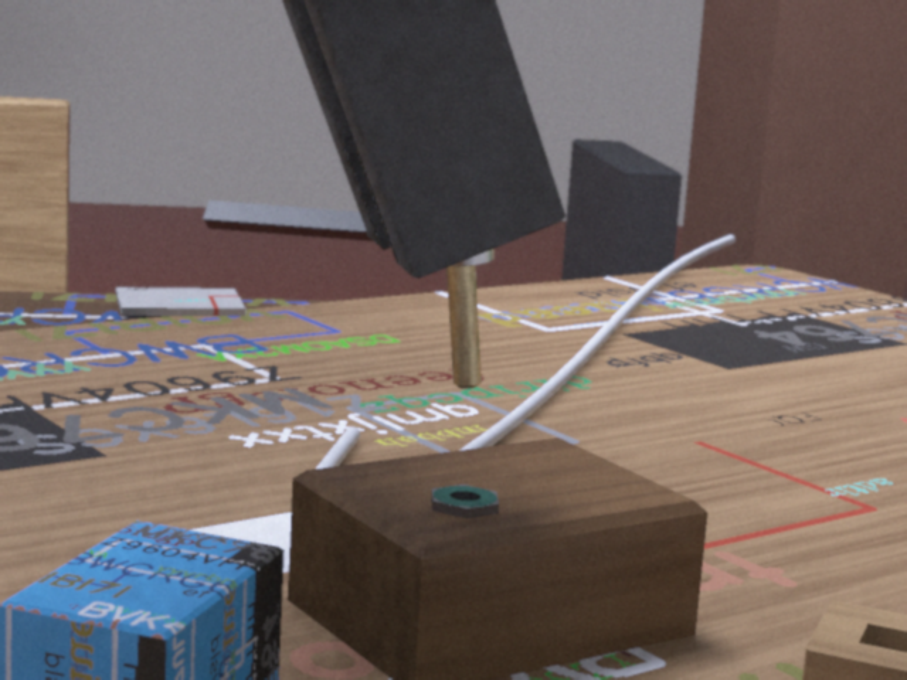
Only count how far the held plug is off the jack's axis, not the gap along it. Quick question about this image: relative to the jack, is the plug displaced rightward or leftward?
It's displaced leftward.
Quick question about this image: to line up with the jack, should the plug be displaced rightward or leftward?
It should be displaced rightward.
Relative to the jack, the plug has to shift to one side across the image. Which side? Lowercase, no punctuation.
right
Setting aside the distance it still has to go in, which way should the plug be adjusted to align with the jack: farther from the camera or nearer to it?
Farther
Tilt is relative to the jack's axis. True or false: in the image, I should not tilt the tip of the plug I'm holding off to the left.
False
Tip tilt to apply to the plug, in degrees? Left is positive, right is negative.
+7°
